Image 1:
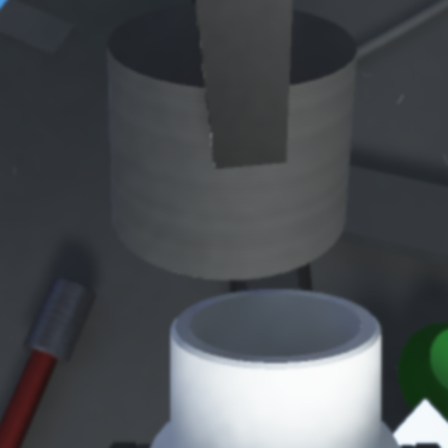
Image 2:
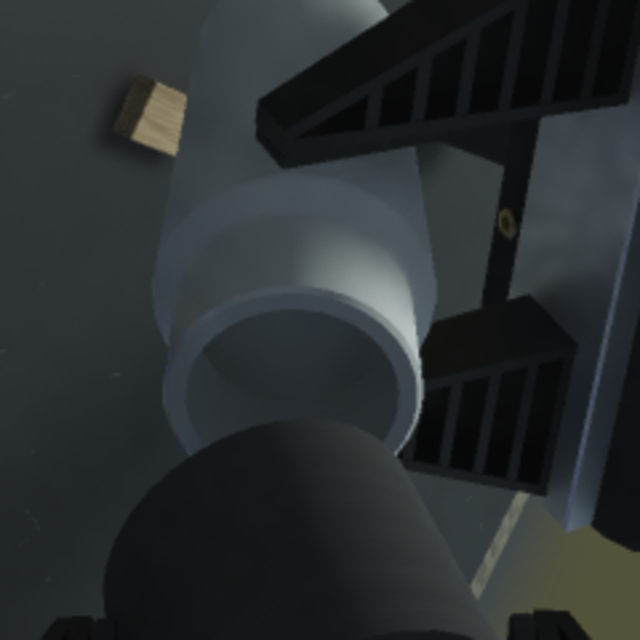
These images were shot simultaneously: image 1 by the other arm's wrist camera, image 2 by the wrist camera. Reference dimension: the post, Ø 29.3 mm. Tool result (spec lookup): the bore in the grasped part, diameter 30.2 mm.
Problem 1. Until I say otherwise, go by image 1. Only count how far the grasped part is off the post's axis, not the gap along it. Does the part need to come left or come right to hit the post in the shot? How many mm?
Right, 7 mm
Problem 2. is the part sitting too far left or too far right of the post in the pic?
too far left
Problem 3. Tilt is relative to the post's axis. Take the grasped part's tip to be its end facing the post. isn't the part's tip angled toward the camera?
no
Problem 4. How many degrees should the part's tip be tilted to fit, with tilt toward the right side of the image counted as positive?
1.6°
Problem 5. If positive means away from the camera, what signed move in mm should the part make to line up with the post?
-2 mm
